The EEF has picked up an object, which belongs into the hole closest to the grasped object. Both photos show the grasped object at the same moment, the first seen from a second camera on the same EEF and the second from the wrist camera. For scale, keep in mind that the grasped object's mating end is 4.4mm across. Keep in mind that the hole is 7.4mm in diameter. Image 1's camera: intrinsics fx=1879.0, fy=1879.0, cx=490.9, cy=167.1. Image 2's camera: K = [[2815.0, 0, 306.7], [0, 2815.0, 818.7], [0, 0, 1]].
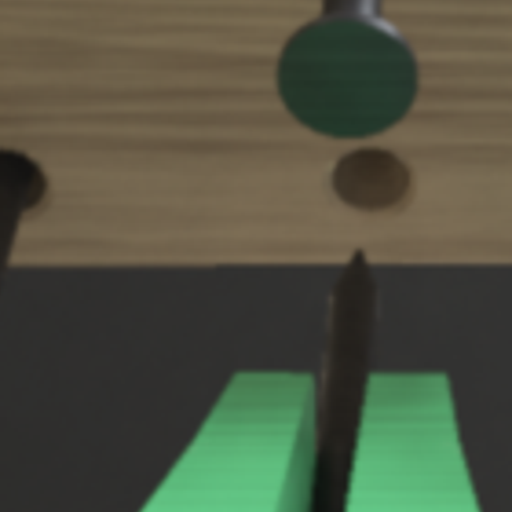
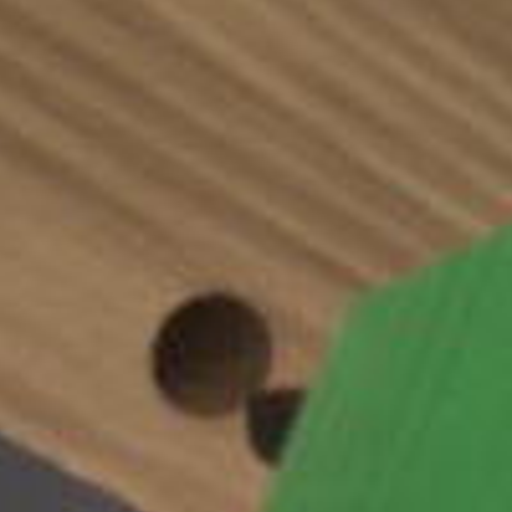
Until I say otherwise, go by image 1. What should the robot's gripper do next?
It's lined up and straight, so guide it straight in.
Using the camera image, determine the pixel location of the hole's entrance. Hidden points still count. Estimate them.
(370, 184)
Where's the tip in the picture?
(359, 250)
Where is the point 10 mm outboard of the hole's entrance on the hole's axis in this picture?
(367, 250)
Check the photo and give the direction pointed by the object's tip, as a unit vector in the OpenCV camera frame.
[-0.01, -0.56, 0.83]
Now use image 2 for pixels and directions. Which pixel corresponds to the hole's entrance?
(216, 359)
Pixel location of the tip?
(253, 398)
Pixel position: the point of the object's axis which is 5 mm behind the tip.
(278, 420)
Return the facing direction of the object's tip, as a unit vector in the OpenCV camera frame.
[-0.29, -0.36, 0.89]
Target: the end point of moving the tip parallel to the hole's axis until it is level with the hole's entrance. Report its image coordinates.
(205, 354)
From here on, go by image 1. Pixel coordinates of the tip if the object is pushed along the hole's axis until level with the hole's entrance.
(362, 184)
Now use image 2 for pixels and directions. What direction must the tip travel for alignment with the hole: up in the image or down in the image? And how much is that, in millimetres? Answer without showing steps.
Down, 0.4 mm
